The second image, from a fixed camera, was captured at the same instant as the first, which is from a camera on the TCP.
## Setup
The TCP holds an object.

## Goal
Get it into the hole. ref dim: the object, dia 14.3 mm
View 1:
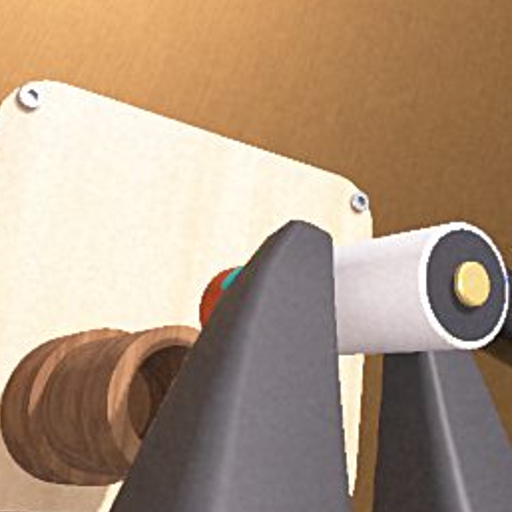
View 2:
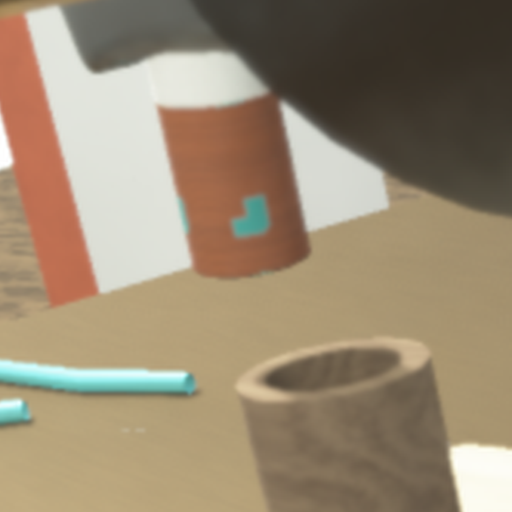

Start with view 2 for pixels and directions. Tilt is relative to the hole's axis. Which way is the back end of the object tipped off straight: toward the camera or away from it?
The back end is tipped toward the camera.
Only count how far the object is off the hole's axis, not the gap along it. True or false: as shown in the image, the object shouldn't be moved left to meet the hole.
True
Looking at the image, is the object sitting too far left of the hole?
Yes
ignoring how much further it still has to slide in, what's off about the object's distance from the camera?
it's too far
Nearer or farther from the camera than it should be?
farther
